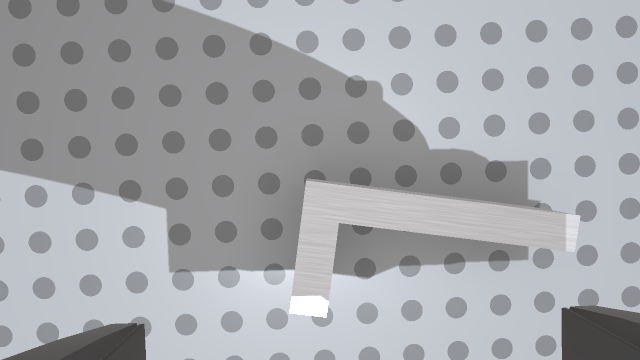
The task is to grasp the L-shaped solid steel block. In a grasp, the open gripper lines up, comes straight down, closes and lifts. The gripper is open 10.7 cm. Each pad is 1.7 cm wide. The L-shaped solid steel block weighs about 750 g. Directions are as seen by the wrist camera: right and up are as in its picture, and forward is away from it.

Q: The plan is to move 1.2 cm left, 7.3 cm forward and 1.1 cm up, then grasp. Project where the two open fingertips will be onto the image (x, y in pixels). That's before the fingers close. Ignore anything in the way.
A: [199, 252] and [429, 244]

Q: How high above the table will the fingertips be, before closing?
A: 2.8 cm

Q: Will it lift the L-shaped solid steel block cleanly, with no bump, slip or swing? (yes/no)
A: no

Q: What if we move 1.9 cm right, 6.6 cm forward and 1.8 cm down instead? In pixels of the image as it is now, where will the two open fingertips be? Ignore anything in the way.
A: [262, 320] and [501, 311]

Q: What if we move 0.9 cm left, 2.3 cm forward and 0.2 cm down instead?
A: [153, 325] and [484, 313]

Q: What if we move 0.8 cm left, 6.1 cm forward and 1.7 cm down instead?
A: [197, 324] and [445, 315]

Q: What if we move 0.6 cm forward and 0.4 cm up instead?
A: [157, 331] and [545, 316]

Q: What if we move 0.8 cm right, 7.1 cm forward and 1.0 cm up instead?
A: [242, 256] and [473, 248]

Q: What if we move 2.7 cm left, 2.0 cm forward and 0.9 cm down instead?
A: [91, 353] and [432, 339]

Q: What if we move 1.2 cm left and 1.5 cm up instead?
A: [98, 297] and [514, 282]
